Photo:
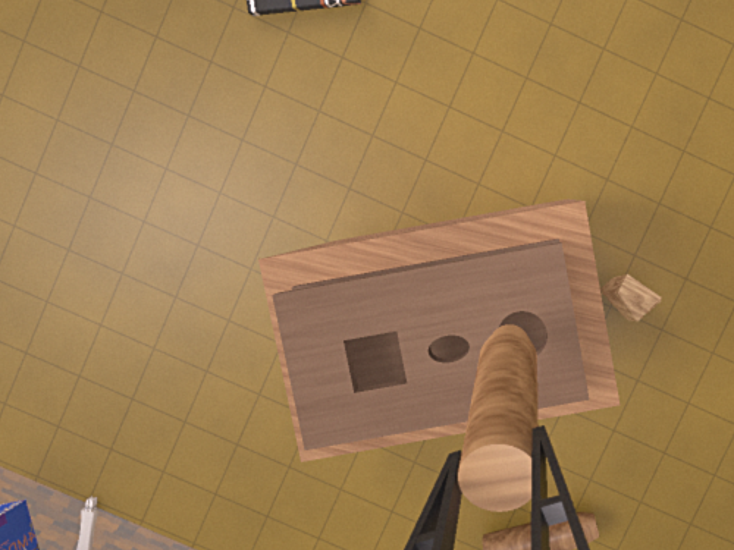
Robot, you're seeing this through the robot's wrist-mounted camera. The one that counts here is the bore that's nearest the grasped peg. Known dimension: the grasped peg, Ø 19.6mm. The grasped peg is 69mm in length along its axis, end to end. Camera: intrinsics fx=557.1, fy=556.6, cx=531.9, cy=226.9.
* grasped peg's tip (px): [509, 341]
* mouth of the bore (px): [522, 335]
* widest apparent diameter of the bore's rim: 50 px
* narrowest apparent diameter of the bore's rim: 49 px
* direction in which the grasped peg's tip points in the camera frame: [0.00, -0.28, 0.96]
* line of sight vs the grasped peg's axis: 28.1°
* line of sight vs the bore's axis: 14.5°
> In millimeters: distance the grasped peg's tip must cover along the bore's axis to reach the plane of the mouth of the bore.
Unclear from nearly end-on: about 8 to 31 mm. A side view would help.
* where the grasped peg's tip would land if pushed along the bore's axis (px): [511, 329]
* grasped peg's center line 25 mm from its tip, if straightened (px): [507, 362]
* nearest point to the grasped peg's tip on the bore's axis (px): [521, 349]
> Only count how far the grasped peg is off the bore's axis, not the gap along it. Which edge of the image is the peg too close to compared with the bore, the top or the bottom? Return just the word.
top
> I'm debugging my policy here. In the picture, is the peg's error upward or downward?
Upward
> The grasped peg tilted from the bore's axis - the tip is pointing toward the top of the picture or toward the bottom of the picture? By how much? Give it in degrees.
up, 13.0°
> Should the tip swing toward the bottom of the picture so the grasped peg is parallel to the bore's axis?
yes
